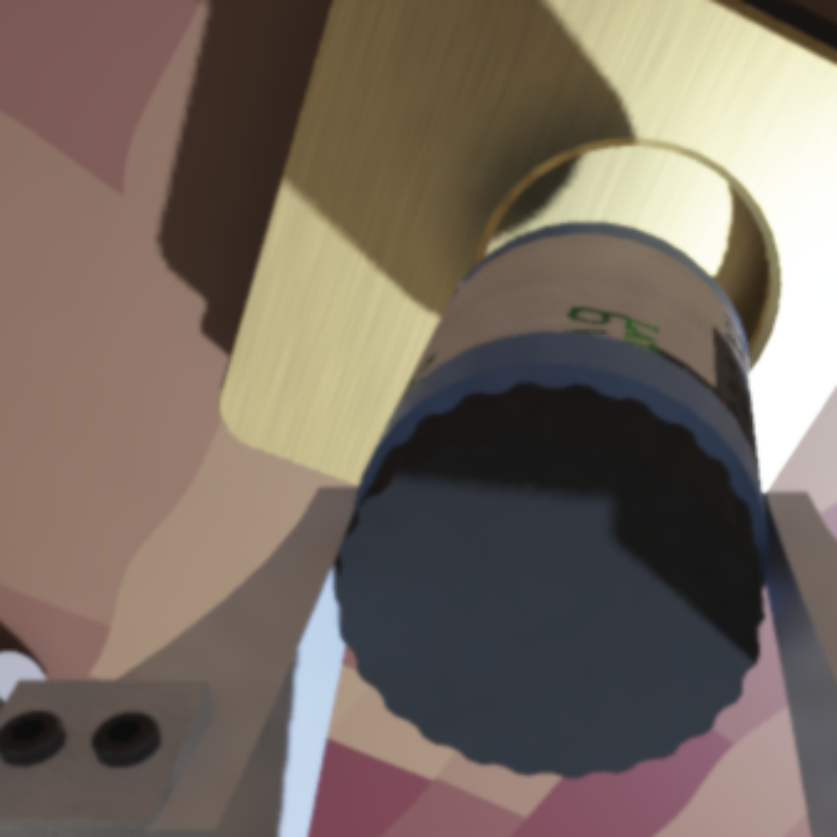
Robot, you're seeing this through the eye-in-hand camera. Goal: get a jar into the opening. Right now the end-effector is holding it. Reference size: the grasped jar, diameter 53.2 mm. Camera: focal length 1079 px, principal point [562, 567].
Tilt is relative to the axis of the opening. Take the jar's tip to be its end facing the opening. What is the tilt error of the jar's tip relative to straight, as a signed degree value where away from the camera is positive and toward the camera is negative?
+2°

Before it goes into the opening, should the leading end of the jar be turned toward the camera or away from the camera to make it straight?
toward

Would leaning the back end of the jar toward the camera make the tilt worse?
Yes

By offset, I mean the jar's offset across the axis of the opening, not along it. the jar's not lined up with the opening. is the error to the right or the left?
to the left

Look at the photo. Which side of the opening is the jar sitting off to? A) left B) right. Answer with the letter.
A

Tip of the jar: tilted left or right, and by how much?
Right by 5°

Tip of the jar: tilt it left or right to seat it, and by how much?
Left by 5°
